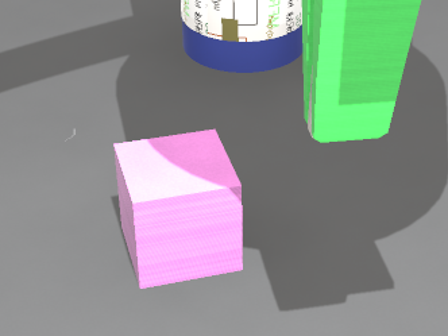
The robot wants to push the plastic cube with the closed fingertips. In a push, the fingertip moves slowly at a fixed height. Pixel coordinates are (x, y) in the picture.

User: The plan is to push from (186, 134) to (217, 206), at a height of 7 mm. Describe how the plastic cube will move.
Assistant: It slides, and turns clockwise by about 20° (seen from above).
